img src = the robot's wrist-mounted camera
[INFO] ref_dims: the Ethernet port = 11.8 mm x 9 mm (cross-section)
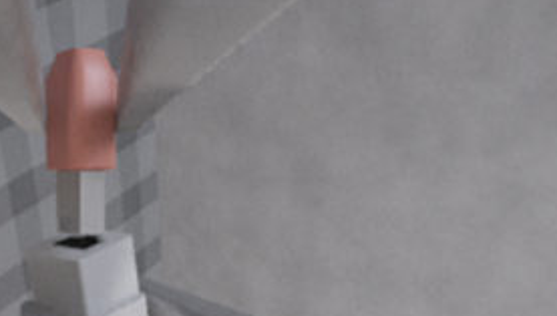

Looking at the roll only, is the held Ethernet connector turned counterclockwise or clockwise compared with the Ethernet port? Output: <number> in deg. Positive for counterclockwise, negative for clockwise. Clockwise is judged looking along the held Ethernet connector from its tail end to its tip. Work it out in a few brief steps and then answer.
Across its tip, its midline runs from (64, 233) to (95, 232)
Matched to the Ethernet port, that would run from (66, 234) to (92, 231)
So it's rolled about 12° clockwise
Answer: -12
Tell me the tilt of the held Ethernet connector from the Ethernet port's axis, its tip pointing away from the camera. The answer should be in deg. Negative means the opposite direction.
-12
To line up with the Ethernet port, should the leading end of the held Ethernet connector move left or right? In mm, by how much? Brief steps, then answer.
Tip at (80, 233), Ethernet port at (77, 242)
Gap along the axis ≈ 2.7 mm
Pushed straight in, it lands at (81, 243)
Its miss has a component of 3.9 px right
Scale that way ≈ 4.0 px/mm
Offset = 3.9 / 4.0 = 1.0 mm
Answer: Left, 1.0 mm
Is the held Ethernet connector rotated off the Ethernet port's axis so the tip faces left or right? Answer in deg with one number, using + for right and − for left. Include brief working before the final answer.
Tip at (80, 233)
30 mm back along its center line: (79, 104)
If it were straight, that would be at (60, 107)
The difference has a component of 19.8 px right
At about 4.29 px/mm, that's 19.8 / 4.29 = 4.6 mm
Its tail end leans asin(4.6 / 30) = 9° that way, so its tip points left
Answer: -9
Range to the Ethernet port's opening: 19.6 cm
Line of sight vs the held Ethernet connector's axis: 85°
